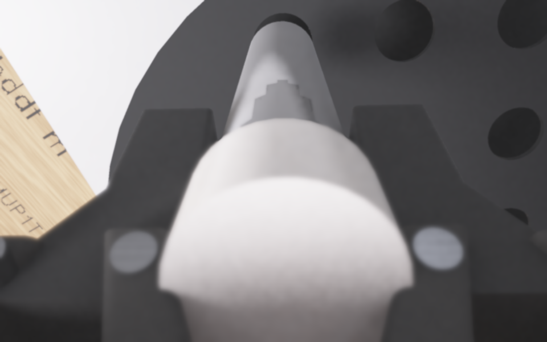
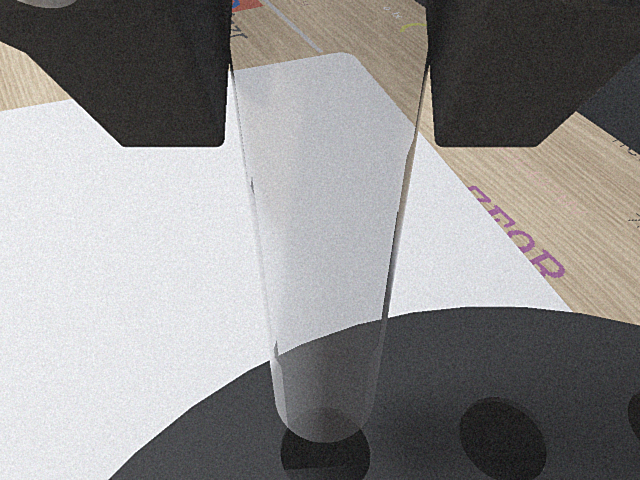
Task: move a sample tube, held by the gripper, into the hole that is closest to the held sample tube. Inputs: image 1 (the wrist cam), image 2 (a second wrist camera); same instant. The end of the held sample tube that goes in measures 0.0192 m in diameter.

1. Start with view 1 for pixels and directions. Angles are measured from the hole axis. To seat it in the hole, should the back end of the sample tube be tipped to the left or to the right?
right
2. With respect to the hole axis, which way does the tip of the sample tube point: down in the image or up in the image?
Up
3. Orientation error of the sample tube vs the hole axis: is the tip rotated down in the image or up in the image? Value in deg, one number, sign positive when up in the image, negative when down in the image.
+2.0
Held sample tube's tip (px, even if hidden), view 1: (281,55)
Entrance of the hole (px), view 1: (282,44)
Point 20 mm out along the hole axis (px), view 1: (285,54)
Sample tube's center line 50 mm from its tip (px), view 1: (282,107)
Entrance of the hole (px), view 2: (326,449)
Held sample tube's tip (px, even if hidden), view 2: (324,395)
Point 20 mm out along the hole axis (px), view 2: (329,409)
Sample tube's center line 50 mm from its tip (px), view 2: (326,221)
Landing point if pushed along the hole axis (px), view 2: (320,447)
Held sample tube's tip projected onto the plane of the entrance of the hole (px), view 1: (279,42)
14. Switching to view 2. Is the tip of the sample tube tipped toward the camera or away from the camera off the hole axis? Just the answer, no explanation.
Away
